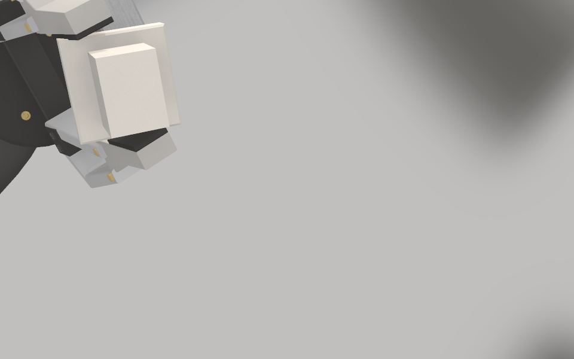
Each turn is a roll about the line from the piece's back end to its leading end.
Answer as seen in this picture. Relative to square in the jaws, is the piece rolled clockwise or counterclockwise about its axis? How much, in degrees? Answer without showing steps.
clockwise, 16 degrees
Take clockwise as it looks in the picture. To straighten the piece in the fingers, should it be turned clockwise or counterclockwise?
counterclockwise
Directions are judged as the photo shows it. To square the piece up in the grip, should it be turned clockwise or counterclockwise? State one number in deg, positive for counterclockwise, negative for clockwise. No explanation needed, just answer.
16
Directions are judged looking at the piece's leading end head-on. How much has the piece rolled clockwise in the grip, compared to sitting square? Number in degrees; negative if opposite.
16
